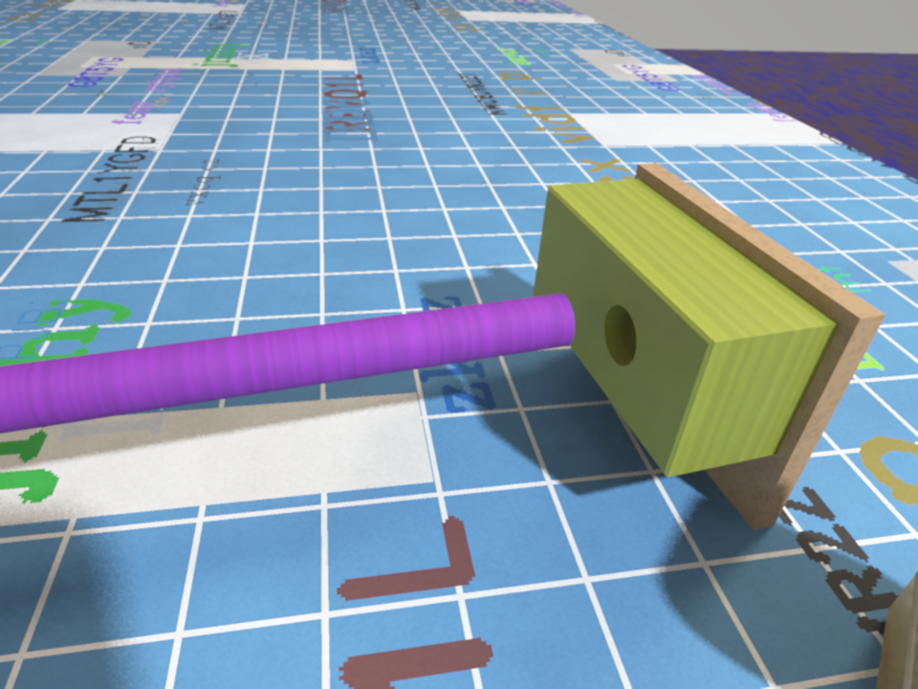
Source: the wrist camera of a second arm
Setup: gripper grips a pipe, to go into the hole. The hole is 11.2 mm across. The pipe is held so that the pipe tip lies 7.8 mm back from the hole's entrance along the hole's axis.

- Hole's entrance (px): [619, 335]
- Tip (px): [562, 319]
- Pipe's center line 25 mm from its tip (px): [434, 338]
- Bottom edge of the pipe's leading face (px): [566, 345]
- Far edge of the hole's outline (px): [604, 337]
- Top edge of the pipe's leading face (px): [558, 293]
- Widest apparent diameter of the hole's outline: 62 px
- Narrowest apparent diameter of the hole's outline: 31 px
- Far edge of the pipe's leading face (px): [551, 321]
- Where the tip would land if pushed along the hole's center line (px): [599, 315]
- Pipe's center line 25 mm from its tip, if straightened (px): [433, 336]

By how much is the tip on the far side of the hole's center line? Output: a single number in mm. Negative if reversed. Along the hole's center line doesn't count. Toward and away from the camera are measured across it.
+6.4

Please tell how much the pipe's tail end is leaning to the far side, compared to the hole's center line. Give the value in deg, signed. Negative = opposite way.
0

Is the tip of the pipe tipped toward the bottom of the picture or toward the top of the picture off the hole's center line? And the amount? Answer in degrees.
1° up
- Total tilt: 1°
